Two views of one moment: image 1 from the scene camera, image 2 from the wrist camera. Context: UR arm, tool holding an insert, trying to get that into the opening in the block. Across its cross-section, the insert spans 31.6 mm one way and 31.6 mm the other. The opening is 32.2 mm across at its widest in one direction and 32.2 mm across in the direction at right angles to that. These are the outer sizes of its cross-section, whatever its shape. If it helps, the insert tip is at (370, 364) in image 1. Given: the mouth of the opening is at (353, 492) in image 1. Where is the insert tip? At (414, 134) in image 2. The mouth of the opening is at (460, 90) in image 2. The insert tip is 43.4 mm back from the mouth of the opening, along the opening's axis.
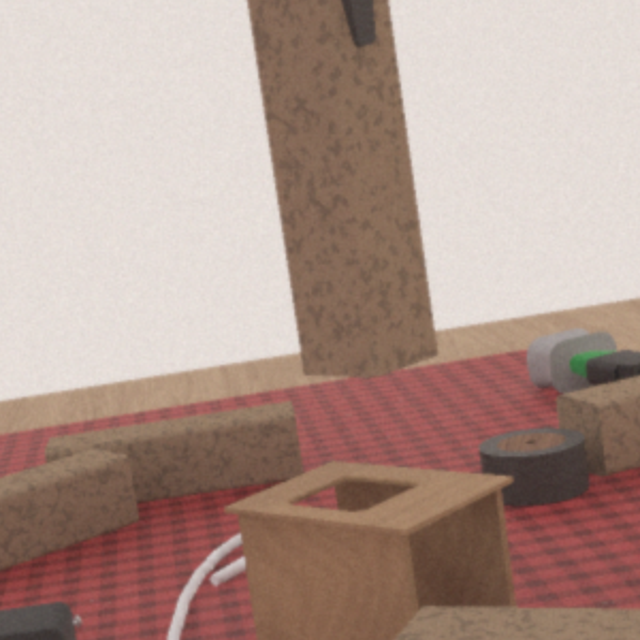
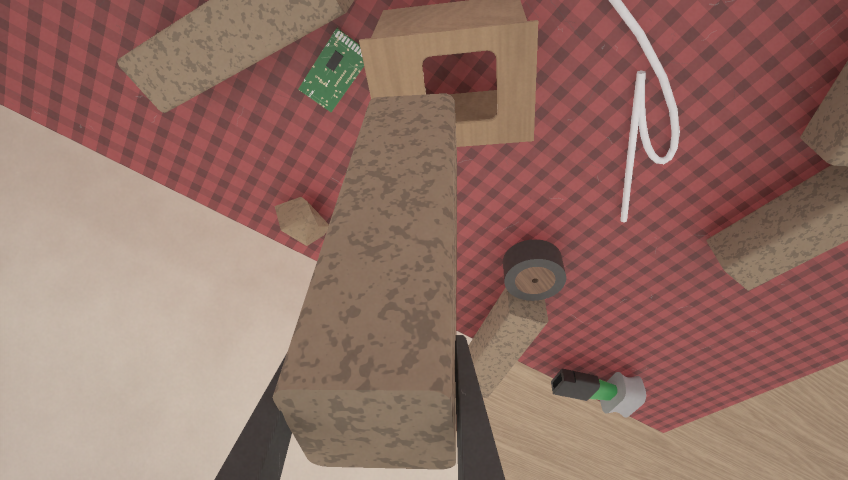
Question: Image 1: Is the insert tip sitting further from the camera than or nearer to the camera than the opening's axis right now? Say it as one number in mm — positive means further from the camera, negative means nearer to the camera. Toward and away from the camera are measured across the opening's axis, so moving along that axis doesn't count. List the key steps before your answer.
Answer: Image 1: tip at (370, 364), opening at (353, 492)
Image 2: tip at (414, 134), opening at (460, 90)
Let g be the gap along the axis, d the offset away from image 1's camera, and s the offset to the right in image 1
s ≈ 11.1 mm
In image 1 it looks 38.1 mm out along the axis: 0.96 g + 0.27 d = 38.1
In image 2 it looks -17.4 mm across the axis (right is positive): 0.72 d - 0.69 s = -17.4
Solving: g = 43.5 mm, d = -13.5 mm
Answer: -13.5
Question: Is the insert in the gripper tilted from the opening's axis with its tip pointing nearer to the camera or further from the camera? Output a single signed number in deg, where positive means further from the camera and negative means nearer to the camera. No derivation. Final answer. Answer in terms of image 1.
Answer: 0
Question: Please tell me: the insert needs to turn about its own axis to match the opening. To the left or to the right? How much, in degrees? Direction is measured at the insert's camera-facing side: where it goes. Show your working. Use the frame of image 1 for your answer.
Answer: Across its tip, its midline runs from (333, 363) to (410, 365)
Matched to the opening, that would run from (332, 363) to (411, 365)
So it's rolled about 2° to the left
Answer: Right, 2°
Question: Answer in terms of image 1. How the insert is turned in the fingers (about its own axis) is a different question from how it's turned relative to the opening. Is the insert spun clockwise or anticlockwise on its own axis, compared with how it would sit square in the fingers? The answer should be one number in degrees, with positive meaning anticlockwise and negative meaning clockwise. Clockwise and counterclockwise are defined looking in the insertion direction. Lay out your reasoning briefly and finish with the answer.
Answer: Across its tip, its midline runs from (333, 363) to (410, 365)
Square in the fingers, that would run from (336, 362) to (407, 366)
So it's rolled about 5° anticlockwise
Answer: 5
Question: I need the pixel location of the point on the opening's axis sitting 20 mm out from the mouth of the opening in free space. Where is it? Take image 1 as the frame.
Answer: (344, 432)
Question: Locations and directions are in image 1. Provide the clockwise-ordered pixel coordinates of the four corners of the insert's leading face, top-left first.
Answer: (298, 375), (366, 351), (443, 353), (375, 378)
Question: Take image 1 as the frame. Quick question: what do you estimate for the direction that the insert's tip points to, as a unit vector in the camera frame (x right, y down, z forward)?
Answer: [0.16, 0.98, 0.15]
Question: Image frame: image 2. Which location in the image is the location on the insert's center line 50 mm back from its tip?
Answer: (402, 217)
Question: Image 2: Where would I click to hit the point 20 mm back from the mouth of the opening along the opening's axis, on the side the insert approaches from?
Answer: (460, 110)
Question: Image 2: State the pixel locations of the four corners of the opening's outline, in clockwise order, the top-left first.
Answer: (420, 57), (496, 50), (497, 119), (429, 125)
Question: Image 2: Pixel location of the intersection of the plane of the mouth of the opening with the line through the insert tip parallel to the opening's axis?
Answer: (422, 87)
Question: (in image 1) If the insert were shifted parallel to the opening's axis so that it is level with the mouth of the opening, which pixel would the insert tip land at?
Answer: (389, 499)
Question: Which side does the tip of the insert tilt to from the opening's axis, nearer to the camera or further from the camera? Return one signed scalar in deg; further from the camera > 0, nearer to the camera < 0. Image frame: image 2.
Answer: 0
